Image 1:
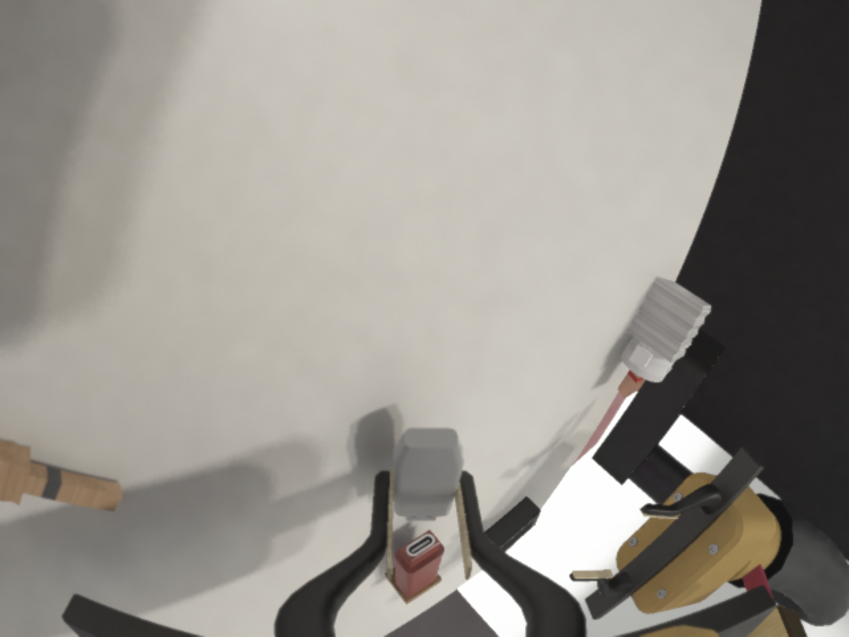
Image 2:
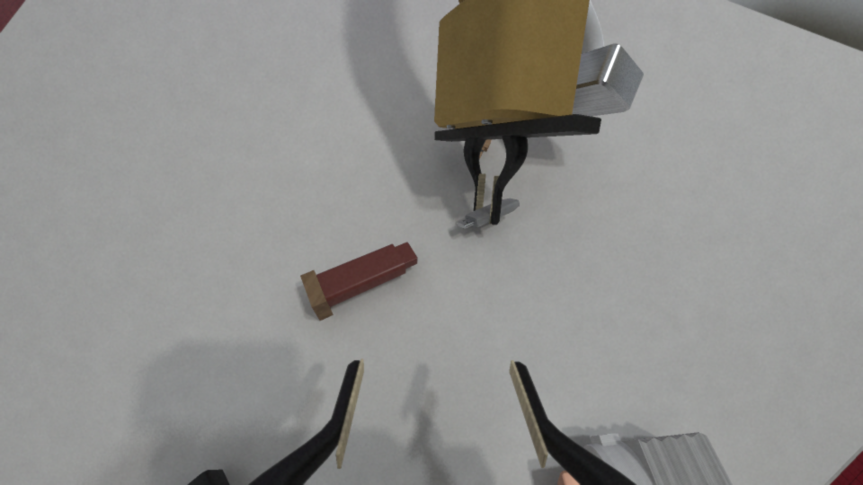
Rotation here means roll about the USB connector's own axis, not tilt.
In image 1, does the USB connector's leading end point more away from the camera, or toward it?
Away
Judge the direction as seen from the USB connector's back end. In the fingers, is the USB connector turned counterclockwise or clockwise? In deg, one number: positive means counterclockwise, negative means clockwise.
0
